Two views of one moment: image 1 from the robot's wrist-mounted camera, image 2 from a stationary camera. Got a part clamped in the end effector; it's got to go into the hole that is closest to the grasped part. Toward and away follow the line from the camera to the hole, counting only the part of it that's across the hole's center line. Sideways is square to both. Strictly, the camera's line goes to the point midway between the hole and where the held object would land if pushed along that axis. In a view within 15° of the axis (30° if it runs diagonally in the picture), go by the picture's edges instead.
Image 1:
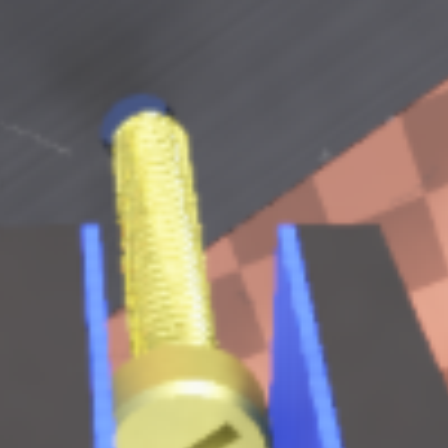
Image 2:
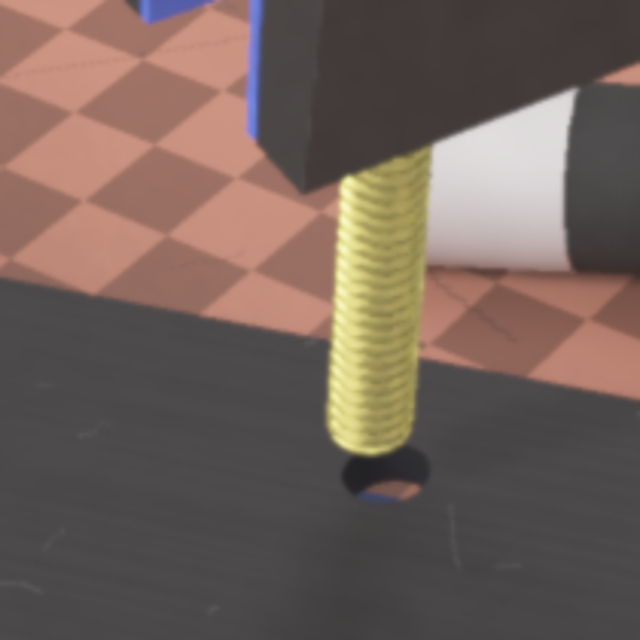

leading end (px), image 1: (149, 144)
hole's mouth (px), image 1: (138, 130)
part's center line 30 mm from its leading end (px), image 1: (179, 401)
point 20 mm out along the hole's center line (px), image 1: (206, 262)
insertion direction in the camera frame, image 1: [-0.15, -0.35, 0.92]
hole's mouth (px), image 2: (386, 472)
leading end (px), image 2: (369, 426)
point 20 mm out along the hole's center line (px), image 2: (352, 202)
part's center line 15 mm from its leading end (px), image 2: (382, 236)
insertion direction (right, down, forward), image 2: [0.04, 0.80, 0.60]
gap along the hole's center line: 4 mm
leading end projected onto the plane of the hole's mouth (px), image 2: (376, 479)
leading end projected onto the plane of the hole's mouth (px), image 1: (136, 120)

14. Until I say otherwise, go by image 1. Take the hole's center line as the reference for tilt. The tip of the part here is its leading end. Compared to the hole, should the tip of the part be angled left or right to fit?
Left.

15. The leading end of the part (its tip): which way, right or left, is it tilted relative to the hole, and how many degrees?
Right, 9.6°

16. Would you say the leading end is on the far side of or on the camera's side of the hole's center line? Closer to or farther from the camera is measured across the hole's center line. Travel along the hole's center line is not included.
camera's side

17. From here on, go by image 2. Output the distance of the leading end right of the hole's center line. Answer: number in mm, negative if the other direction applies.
-1

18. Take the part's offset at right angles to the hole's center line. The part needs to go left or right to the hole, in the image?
Right
